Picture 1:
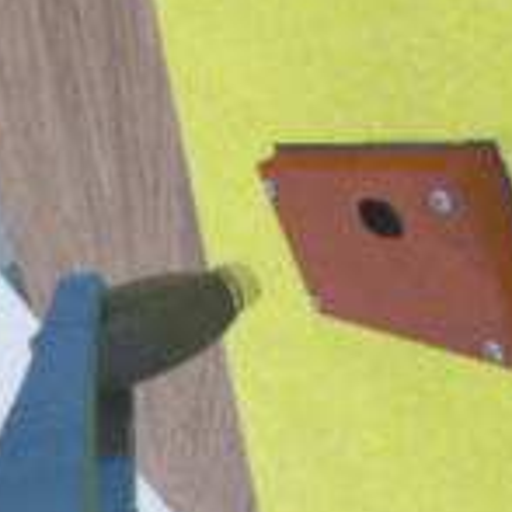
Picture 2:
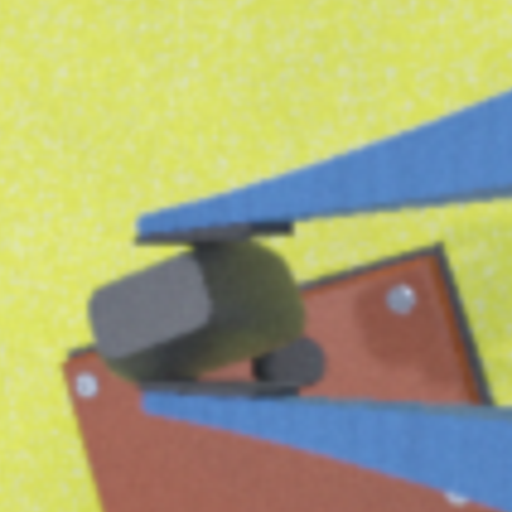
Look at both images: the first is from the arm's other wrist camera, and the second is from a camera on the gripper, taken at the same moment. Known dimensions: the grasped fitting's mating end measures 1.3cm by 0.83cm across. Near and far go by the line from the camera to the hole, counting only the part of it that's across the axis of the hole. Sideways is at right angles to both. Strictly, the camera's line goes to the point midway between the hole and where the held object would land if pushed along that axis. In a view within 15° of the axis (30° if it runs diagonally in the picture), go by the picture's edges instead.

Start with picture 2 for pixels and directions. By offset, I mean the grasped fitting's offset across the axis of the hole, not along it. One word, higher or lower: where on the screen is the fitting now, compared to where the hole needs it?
higher
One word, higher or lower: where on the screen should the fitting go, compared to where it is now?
lower
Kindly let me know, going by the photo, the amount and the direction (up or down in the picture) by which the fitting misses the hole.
Up, 7.4 mm
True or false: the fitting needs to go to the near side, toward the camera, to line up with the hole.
False
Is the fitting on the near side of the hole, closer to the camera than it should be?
Yes
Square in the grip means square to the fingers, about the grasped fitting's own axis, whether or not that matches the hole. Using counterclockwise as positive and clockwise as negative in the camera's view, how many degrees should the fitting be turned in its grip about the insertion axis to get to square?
-18°
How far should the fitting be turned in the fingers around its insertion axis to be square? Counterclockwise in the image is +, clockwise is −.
-18°
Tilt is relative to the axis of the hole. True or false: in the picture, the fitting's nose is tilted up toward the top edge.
False
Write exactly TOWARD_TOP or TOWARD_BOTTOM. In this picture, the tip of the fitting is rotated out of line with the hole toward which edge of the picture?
TOWARD_BOTTOM
